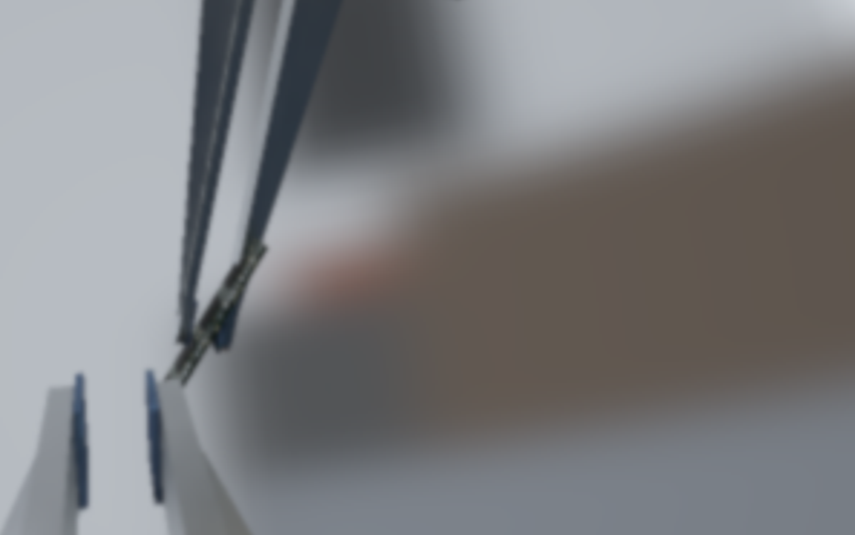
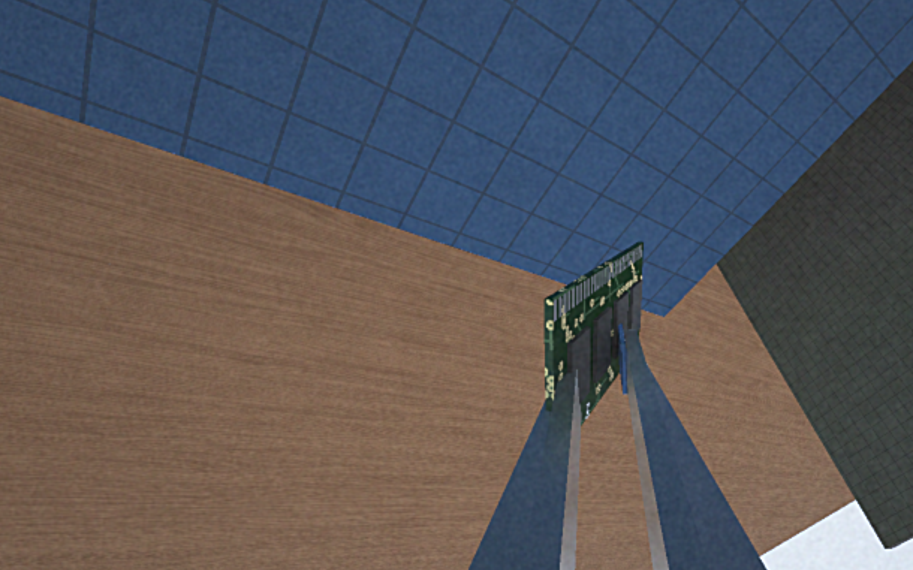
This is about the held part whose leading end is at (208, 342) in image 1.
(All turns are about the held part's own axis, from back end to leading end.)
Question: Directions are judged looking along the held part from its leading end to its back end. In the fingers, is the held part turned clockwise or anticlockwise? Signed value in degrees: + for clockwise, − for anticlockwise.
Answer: 20
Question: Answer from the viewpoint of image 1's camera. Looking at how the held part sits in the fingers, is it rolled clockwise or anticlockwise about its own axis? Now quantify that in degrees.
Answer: clockwise, 20°
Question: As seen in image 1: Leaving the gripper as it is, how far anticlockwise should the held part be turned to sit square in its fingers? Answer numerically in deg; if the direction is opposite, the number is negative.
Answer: 20
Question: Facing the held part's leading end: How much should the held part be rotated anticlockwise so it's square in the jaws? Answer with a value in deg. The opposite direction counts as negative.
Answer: 20
